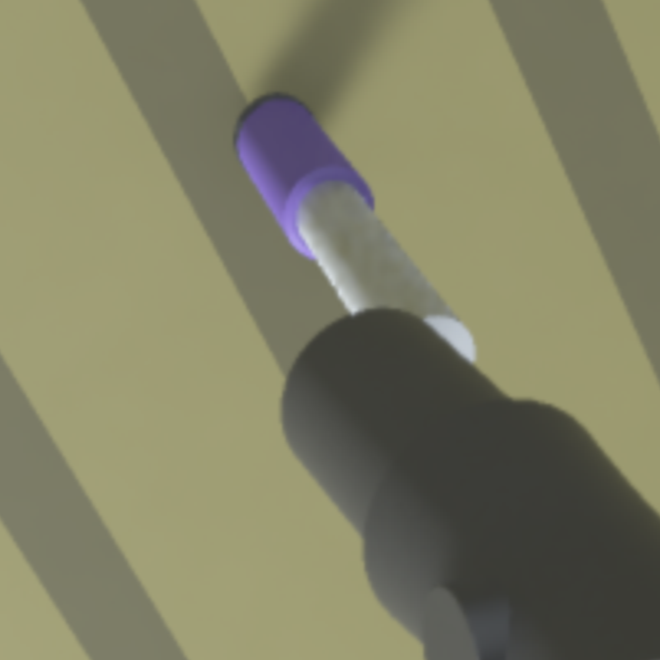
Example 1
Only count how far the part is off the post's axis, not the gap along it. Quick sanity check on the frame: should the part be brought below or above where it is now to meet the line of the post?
Above

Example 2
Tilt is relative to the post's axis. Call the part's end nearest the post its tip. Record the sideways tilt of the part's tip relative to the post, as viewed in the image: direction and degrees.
Left, 10°

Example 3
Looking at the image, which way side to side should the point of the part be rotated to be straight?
Right

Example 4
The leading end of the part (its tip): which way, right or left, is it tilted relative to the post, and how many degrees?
Left, 10°

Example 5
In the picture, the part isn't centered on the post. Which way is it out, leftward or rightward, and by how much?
Leftward, 5.9 mm

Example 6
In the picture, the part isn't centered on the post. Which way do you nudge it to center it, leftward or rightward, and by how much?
Rightward, 5.9 mm

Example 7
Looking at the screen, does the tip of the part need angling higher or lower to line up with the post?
Lower

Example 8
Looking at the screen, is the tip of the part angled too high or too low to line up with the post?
Too high

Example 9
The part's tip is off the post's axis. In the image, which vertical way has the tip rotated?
Up
